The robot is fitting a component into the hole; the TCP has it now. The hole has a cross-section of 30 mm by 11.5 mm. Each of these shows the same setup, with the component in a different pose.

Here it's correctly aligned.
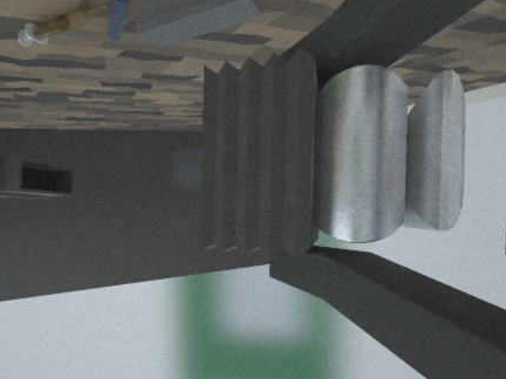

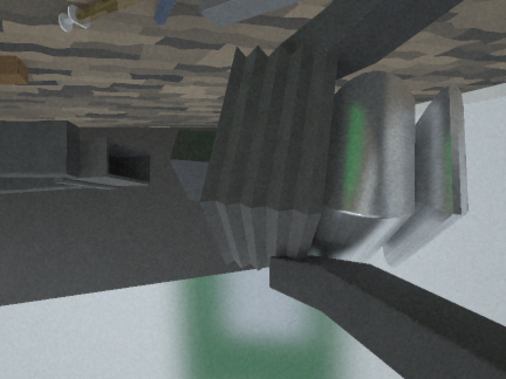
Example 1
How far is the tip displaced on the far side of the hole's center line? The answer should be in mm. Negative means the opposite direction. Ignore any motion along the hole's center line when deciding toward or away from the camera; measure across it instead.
-4

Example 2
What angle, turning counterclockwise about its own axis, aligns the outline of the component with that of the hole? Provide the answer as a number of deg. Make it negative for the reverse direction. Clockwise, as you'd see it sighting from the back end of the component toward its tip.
23

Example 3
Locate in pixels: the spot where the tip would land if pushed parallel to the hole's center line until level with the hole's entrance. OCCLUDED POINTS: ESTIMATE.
[125, 171]

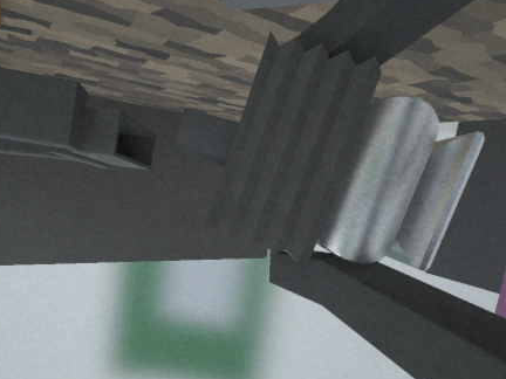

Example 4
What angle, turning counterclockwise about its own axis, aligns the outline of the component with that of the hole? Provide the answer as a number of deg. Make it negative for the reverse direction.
-2

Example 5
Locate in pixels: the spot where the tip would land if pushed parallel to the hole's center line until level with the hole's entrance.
[139, 129]

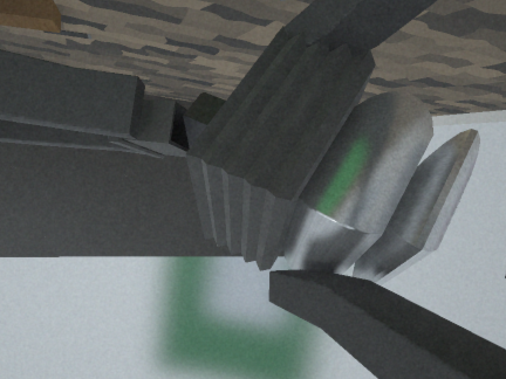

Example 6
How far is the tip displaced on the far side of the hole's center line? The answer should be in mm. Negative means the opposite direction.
-3

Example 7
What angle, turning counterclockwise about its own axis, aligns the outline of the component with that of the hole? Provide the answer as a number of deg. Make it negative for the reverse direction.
28

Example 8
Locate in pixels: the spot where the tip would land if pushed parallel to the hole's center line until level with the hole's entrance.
[187, 131]

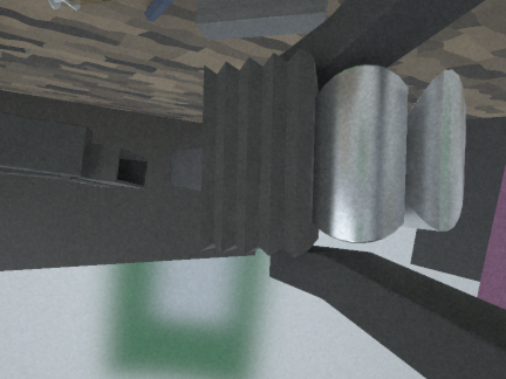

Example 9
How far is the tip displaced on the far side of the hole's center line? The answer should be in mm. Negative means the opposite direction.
-14

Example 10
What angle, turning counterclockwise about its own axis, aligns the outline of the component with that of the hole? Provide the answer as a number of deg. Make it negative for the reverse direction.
0

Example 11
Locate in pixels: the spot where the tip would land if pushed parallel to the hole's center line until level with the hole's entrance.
[119, 166]

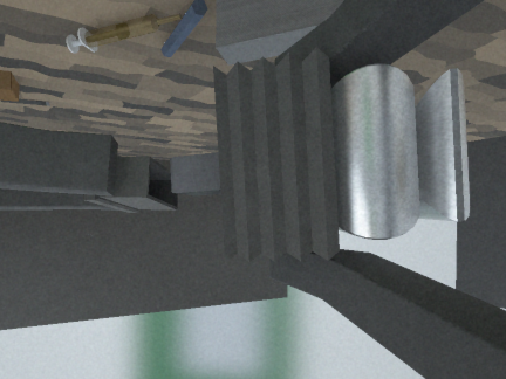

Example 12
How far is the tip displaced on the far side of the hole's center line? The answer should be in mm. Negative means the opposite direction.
-7

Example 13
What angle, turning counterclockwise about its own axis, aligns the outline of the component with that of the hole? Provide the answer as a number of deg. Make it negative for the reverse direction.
-8

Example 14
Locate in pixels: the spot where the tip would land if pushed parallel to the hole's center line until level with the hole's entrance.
[158, 179]
